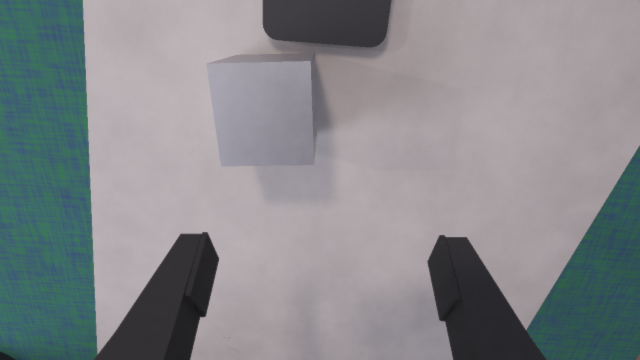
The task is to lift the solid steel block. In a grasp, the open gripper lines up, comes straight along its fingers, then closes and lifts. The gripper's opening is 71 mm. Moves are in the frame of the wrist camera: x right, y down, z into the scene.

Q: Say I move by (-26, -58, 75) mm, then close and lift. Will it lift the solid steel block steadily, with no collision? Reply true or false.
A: true

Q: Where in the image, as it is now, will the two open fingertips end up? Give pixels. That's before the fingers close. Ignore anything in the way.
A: (207, 111) and (338, 112)

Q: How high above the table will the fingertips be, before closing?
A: 36 mm
